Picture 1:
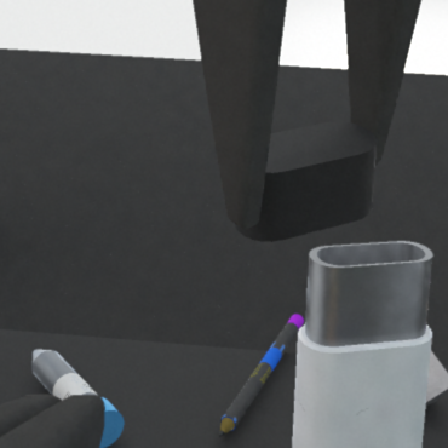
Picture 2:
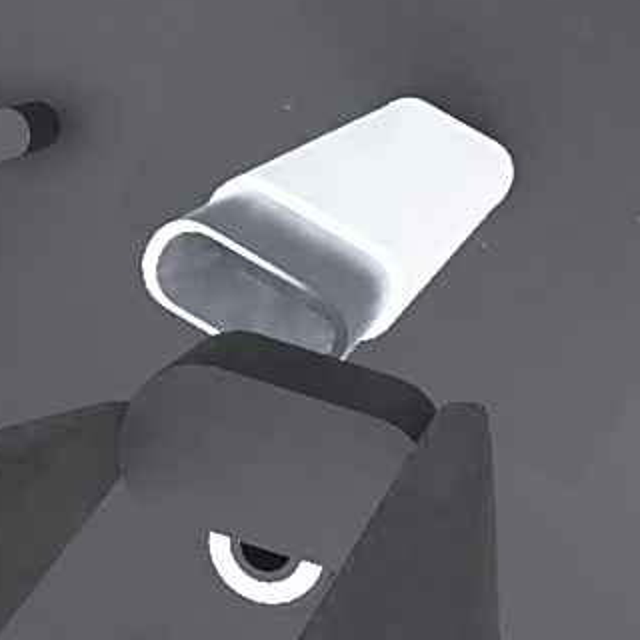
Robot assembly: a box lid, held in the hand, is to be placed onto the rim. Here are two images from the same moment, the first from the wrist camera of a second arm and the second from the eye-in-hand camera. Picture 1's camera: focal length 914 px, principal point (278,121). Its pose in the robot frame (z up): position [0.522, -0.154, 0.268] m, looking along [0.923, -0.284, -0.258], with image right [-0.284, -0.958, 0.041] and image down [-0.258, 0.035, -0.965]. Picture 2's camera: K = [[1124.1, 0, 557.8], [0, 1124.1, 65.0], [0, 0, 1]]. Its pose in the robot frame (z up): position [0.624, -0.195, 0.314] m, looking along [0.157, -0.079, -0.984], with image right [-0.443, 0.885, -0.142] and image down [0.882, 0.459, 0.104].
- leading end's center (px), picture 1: (303,213)
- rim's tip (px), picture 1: (371,253)
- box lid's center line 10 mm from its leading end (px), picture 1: (304,170)
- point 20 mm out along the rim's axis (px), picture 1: (378,161)
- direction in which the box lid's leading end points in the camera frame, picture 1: [-0.01, 0.89, 0.45]
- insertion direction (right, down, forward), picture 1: [-0.04, 0.97, 0.26]
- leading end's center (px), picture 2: (307,420)
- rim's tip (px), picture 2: (244,301)
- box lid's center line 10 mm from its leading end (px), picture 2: (286,449)
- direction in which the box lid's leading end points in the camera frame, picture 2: [-0.02, 0.03, 1.00]
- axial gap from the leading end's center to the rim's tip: 8.3 mm
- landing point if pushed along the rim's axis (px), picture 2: (333,390)
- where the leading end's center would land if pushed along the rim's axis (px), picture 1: (301,250)
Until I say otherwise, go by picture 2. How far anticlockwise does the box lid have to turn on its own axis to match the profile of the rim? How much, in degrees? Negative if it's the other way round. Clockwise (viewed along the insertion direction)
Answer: -11.1
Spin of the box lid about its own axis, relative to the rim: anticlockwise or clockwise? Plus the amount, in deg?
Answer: 11.1° anticlockwise
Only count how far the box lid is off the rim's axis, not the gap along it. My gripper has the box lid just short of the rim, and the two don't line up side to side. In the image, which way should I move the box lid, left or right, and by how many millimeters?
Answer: Left, 10.5 mm
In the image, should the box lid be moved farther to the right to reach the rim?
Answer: No
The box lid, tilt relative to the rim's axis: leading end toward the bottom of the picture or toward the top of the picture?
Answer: down
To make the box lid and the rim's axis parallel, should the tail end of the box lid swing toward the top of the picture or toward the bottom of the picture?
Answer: down
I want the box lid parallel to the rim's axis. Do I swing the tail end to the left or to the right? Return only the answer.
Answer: left
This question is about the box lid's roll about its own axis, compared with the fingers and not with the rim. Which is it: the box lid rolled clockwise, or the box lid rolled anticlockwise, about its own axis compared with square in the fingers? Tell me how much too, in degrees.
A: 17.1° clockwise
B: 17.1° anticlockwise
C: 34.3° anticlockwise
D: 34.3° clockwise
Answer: A
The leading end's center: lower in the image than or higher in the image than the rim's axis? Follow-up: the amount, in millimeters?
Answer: 10.1 mm lower
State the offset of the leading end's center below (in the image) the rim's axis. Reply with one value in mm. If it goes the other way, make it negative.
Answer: 10.1
